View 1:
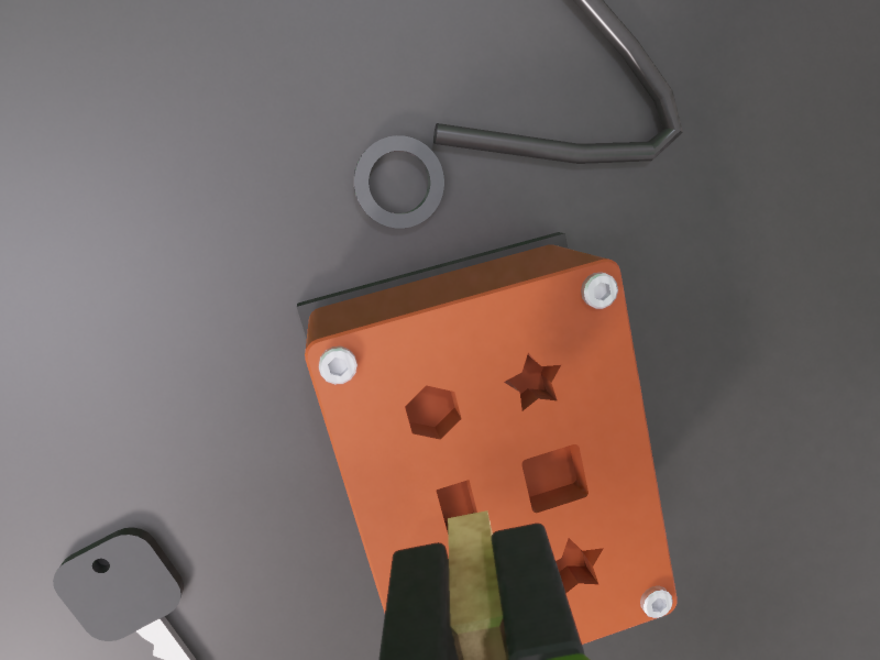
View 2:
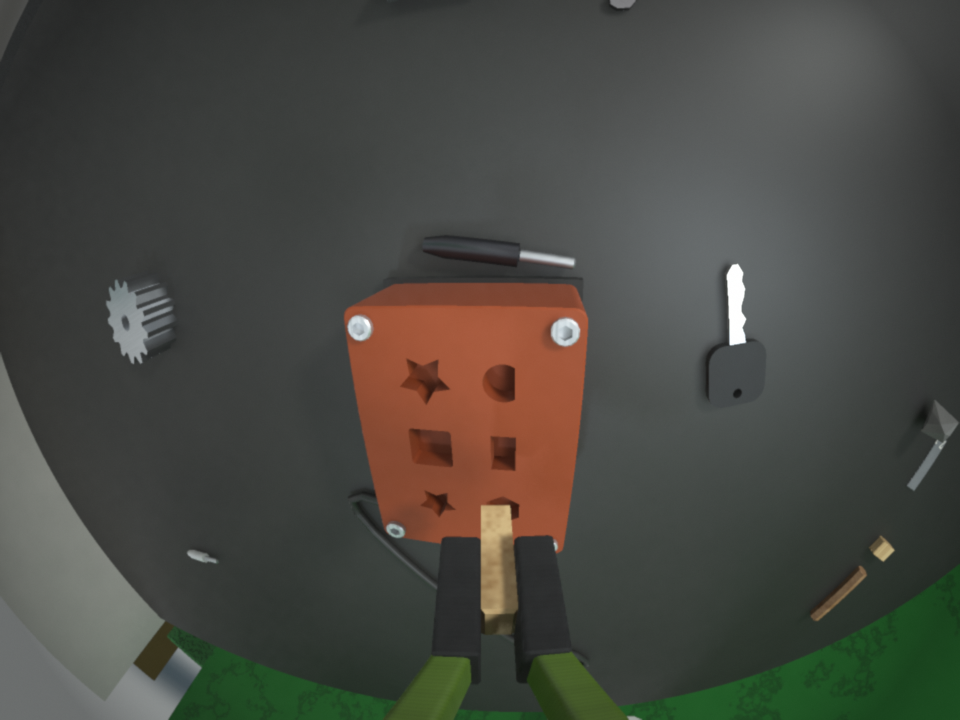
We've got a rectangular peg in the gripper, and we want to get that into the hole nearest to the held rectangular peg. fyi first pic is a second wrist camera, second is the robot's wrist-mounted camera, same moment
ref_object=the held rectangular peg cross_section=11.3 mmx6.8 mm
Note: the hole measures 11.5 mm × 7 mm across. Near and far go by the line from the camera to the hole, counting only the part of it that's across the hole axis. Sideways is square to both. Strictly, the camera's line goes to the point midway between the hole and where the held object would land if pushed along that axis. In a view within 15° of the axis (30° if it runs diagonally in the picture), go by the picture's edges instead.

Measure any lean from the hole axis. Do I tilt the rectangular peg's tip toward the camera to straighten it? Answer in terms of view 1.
Yes.
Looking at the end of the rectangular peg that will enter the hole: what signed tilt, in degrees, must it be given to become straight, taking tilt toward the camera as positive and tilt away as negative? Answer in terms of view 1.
4°
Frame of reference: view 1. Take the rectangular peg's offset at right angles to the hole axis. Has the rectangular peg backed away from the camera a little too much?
No
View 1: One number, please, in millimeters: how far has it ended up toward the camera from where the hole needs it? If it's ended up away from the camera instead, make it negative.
+5.3 mm
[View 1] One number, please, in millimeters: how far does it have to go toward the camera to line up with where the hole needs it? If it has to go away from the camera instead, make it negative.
-5.3 mm
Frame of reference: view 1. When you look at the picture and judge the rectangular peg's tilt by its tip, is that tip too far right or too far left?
The tip is too far right.
